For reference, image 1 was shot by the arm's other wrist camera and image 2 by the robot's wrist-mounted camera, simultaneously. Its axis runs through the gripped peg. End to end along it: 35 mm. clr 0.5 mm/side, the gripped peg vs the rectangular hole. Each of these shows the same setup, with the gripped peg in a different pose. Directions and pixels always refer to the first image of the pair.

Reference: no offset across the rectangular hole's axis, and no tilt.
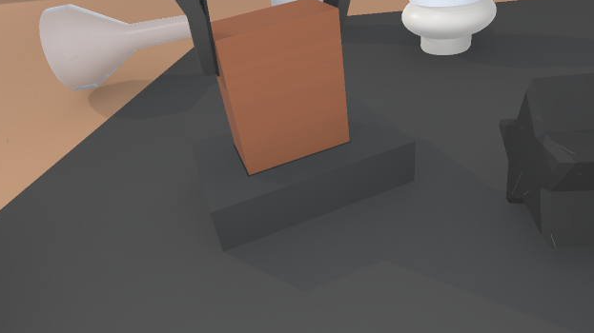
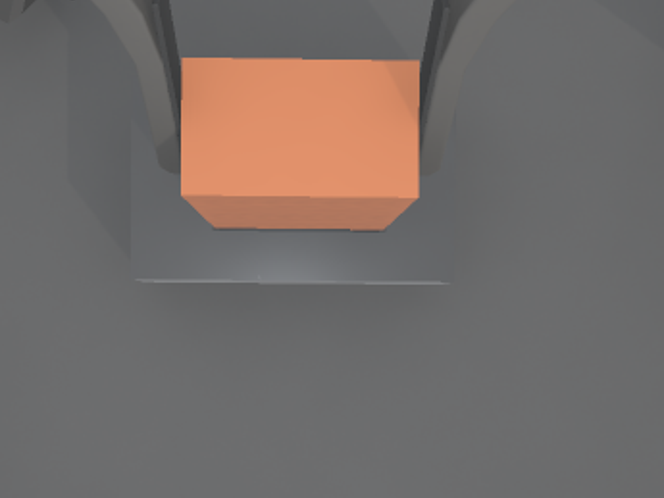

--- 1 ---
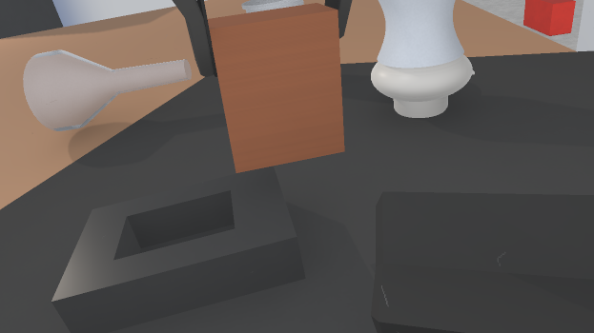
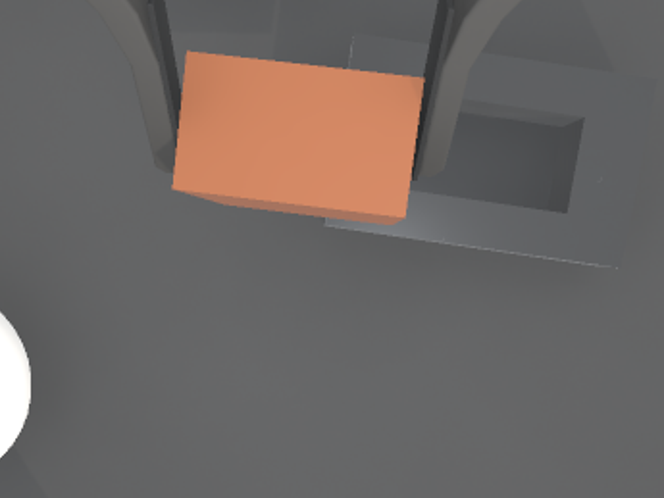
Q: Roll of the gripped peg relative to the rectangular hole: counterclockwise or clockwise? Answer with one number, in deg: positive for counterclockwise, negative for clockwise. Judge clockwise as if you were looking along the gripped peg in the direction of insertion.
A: +1

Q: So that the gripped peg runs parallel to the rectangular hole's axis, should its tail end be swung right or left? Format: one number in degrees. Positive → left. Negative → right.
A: +4

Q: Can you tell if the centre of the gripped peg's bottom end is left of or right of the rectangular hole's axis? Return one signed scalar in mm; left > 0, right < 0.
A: -31.6

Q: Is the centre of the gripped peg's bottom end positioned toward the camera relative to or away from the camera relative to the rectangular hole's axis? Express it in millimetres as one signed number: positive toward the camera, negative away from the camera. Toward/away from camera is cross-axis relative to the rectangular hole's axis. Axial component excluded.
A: -5.2

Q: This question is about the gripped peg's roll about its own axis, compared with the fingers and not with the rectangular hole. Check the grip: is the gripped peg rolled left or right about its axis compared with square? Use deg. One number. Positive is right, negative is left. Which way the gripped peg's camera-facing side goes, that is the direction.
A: -7

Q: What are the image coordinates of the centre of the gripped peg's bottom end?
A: [284, 148]

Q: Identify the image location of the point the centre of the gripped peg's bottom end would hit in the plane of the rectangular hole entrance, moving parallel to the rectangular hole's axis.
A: [290, 176]

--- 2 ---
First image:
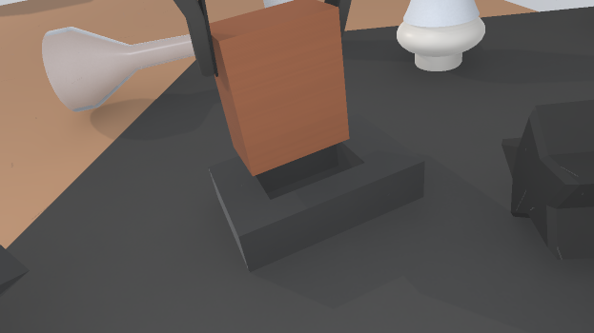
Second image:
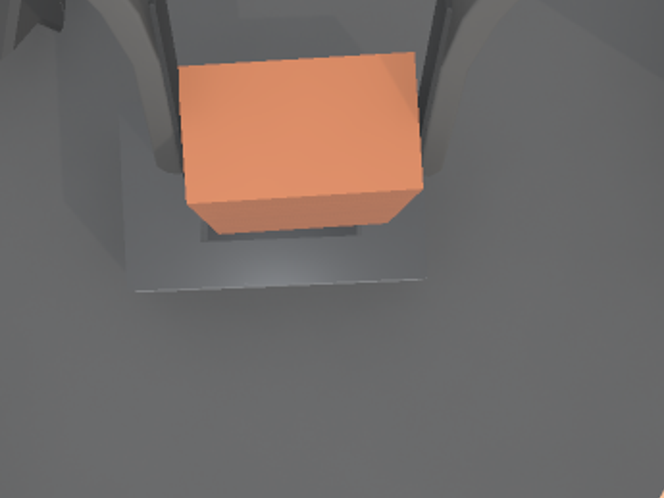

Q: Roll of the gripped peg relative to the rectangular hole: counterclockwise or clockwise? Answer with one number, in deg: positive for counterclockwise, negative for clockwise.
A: +1

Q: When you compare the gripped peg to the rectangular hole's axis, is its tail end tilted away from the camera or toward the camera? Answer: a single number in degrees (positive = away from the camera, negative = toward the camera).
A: 0

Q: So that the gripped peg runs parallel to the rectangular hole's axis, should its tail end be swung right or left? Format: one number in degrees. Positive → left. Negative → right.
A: 0

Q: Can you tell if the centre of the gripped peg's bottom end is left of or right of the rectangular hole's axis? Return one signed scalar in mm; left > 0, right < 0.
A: +3.4

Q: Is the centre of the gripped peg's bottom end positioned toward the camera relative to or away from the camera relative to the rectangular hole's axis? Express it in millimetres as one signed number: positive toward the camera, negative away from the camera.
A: +1.4

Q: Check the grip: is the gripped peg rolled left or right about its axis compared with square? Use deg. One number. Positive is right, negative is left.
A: +4

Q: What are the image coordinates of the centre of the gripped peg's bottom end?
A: [289, 143]

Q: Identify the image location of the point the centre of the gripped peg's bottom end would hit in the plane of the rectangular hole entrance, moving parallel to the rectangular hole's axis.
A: [294, 169]
